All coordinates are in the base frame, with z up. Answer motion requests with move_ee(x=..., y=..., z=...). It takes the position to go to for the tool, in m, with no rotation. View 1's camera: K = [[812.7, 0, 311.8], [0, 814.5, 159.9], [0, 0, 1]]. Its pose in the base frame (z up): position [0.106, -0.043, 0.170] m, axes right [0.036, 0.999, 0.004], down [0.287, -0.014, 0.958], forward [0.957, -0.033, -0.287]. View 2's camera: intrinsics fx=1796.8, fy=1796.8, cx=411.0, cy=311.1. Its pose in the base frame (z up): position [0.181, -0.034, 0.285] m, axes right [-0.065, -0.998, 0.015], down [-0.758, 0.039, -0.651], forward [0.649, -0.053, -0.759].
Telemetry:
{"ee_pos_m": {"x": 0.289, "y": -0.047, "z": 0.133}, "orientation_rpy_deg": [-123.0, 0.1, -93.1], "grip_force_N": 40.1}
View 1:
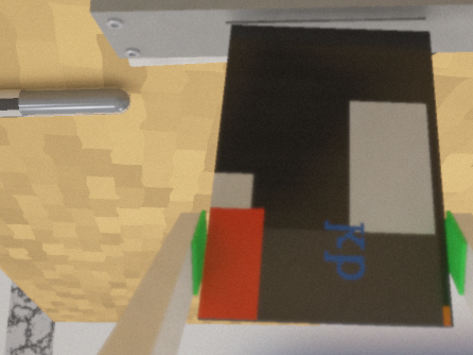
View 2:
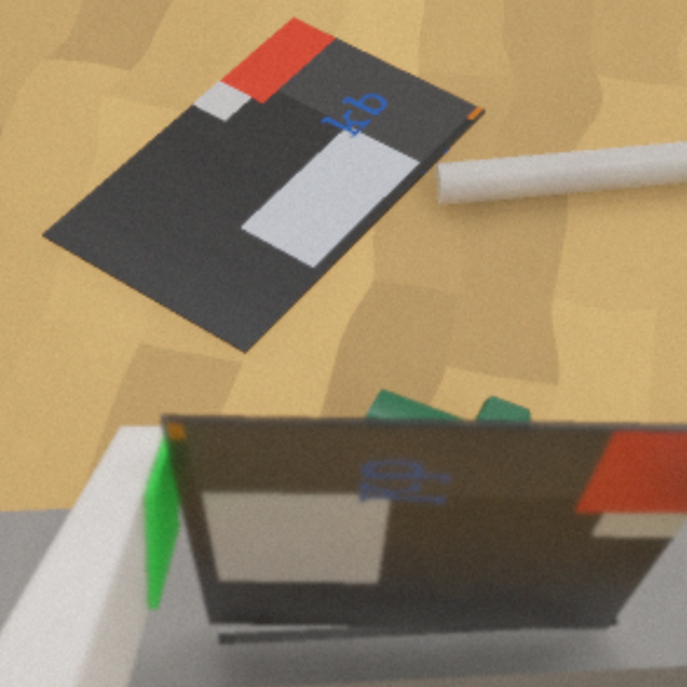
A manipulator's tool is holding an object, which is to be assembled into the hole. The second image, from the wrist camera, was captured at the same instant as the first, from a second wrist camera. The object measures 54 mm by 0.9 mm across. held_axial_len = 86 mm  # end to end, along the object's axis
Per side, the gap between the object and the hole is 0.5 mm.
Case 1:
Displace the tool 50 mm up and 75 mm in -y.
move_ee(x=0.289, y=-0.122, z=0.183)
